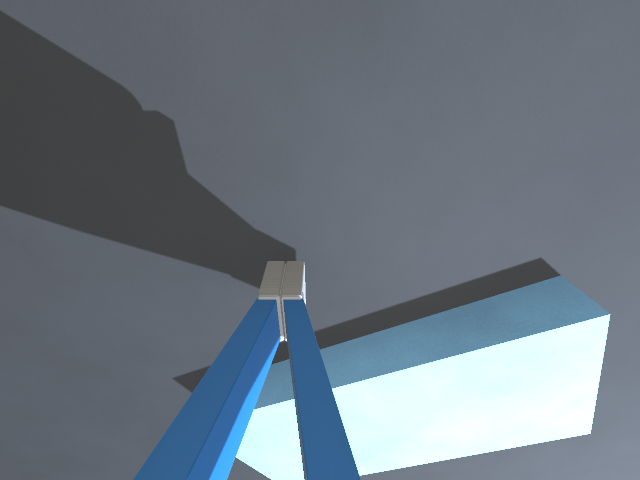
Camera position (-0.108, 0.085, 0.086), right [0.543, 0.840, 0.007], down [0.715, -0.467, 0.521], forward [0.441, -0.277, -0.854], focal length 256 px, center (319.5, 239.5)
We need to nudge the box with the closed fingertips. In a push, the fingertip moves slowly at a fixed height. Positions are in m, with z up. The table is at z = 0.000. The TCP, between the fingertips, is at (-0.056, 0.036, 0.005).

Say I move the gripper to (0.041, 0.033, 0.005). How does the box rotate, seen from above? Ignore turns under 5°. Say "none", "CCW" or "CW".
none

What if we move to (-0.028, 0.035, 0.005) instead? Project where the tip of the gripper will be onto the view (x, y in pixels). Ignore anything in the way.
(321, 322)
